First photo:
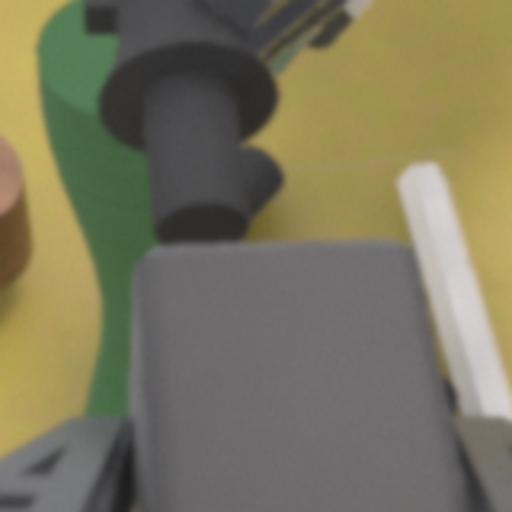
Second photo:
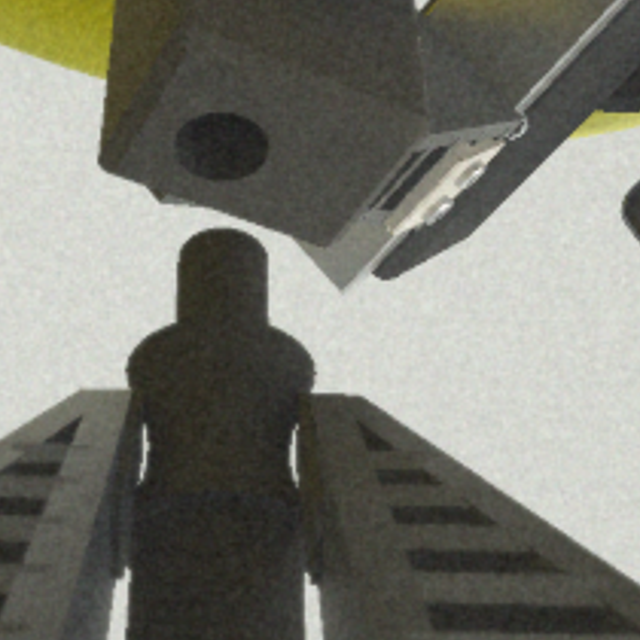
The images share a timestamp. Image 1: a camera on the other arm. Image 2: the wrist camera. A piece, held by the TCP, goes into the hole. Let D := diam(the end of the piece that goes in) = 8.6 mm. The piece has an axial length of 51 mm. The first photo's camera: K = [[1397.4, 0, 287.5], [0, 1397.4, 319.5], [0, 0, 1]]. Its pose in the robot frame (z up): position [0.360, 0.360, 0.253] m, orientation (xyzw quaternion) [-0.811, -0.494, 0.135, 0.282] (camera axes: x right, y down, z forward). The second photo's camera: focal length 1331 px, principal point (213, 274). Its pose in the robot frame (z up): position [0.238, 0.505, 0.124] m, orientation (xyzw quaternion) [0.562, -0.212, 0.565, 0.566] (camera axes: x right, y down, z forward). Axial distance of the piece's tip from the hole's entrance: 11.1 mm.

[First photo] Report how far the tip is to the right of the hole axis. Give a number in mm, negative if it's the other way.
-2.8

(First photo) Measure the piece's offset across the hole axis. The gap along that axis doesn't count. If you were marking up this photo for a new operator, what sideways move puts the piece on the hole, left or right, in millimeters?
Right, 2.8 mm

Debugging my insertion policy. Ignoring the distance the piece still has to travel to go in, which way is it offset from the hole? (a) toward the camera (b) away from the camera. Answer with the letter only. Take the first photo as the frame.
a

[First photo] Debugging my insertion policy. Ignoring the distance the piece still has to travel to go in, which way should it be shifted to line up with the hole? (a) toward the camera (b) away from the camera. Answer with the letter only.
b

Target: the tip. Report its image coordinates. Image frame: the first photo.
(202, 230)

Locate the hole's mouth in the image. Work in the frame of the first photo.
(248, 350)

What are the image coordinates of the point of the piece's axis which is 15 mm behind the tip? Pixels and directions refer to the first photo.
(188, 95)

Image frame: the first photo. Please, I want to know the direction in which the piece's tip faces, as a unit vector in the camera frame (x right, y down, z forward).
[0.12, 0.86, -0.50]

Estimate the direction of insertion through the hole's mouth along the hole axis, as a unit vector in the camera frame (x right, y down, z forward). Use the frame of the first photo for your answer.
[0.12, 0.86, -0.50]

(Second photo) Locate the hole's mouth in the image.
(221, 147)

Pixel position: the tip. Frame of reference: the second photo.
(223, 256)

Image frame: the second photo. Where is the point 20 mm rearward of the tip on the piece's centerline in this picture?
(219, 432)

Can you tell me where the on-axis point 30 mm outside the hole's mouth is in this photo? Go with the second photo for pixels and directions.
(215, 397)

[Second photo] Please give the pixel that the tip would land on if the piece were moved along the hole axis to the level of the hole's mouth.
(224, 173)

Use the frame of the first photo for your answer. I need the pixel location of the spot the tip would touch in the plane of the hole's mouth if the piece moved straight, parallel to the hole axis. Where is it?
(214, 341)
